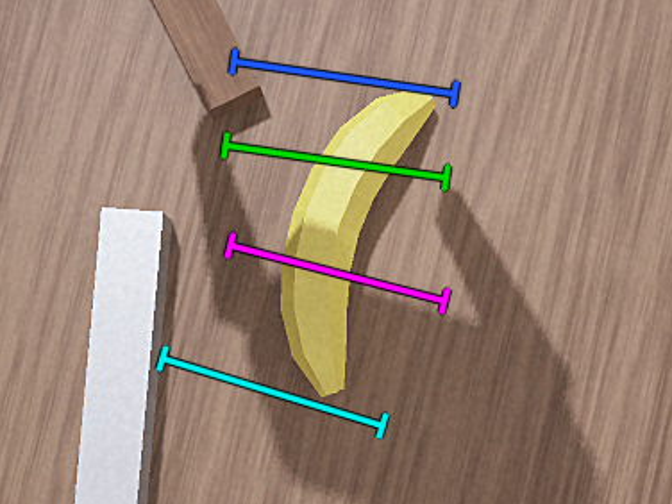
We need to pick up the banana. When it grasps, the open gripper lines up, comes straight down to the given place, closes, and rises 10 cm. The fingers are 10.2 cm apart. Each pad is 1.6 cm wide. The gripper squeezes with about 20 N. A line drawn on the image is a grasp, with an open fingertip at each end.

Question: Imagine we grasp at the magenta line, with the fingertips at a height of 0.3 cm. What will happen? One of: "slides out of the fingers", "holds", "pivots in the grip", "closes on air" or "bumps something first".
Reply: holds
